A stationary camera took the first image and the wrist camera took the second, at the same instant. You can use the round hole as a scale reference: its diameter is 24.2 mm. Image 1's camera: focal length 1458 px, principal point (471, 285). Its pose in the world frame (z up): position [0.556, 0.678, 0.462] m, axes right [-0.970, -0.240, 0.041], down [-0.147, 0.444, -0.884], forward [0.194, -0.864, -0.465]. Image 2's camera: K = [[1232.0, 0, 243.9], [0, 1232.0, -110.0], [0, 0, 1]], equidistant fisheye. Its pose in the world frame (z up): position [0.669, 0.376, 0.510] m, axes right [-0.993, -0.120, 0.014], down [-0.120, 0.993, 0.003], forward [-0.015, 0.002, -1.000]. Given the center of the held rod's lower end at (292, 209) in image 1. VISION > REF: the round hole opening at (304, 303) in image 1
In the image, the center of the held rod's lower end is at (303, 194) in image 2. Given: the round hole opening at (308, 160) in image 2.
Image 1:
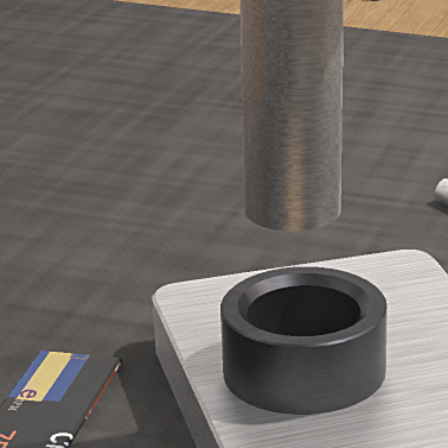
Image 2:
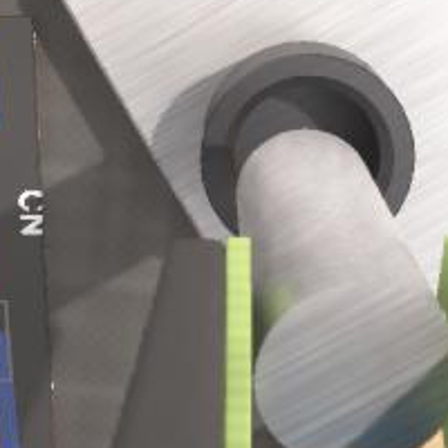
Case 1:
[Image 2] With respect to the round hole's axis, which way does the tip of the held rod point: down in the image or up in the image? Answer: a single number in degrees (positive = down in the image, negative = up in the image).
-1
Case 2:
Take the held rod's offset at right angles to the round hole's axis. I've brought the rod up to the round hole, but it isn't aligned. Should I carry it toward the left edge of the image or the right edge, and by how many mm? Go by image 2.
The right edge, 2.1 mm
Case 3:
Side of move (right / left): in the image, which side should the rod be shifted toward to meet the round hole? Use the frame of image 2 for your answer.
Right
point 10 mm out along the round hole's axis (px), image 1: (303, 261)
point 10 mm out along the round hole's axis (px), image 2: (312, 174)
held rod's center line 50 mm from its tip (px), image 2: (340, 316)
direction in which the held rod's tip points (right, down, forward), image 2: [-0.03, -0.02, 1.00]
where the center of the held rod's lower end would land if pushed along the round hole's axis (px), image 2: (295, 161)
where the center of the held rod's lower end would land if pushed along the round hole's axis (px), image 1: (294, 303)
